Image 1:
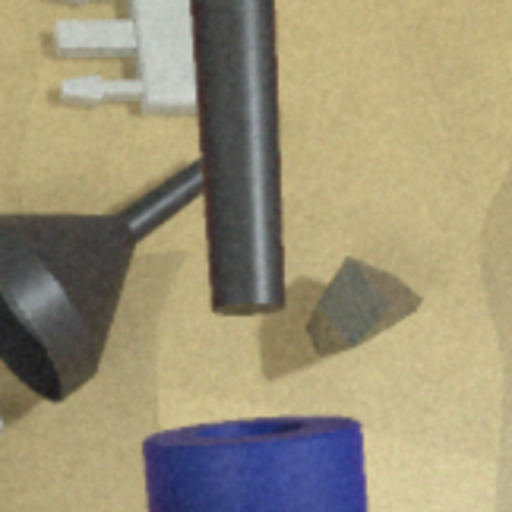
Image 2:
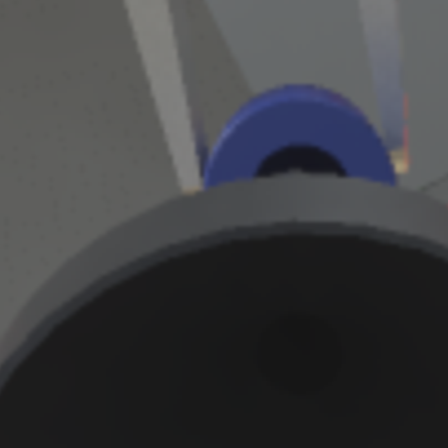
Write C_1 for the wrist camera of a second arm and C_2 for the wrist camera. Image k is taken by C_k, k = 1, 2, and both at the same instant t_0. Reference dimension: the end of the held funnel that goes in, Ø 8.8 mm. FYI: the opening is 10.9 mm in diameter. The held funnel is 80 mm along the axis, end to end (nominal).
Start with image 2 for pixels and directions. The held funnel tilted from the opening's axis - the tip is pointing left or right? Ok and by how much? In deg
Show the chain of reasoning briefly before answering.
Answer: Tip at x=294, y=204
50 mm back along its center line: x=300, y=393
If it were straight, that would be at x=295, y=269
The difference has a component of 4.5 px right
At about 12.96 px/mm, that's 4.5 / 12.96 = 0.3 mm
Its tail end leans asin(0.3 / 50) = 0° that way
So: 0 degrees
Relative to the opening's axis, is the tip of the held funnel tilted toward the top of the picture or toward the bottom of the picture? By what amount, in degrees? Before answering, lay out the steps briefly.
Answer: Tip at x=294, y=204
50 mm back along its center line: x=300, y=393
If it were straight, that would be at x=295, y=269
The difference has a component of 125.8 px toward the bottom of the picture
At about 12.8 px/mm, that's 125.8 / 12.8 = 9.8 mm
Its tail end leans asin(9.8 / 50) = 11° that way, so its tip points toward the top of the picture
So: 11 degrees up
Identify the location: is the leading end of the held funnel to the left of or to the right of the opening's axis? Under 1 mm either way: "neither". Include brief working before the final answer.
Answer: Tip at x=294, y=204, opening at x=300, y=194
Gap along the axis ≈ 11.4 mm
Pushed straight in, it lands at x=294, y=193
Its miss has a component of 5.9 px left
Scale that way ≈ 9.35 px/mm
Offset = 5.9 / 9.35 = 0.6 mm
So: neither
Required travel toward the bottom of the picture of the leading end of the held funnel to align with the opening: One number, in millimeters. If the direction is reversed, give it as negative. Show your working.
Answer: Tip at x=294, y=204, opening at x=300, y=194
Gap along the axis ≈ 11.4 mm
Pushed straight in, it lands at x=294, y=193
Its miss has a component of 0.3 px toward the top of the picture
Scale that way ≈ 9.29 px/mm
Offset = 0.3 / 9.29 = 0.0 mm
So: 0.0
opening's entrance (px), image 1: x=251, y=429
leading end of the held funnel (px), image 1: x=248, y=309
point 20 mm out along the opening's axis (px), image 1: x=234, y=218
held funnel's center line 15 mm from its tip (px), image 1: x=240, y=155
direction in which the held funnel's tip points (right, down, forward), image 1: [0.06, 0.99, -0.12]
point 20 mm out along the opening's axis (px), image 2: x=301, y=213
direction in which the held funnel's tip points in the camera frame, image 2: [-0.06, -0.29, 0.96]
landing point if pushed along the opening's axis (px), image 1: x=258, y=429
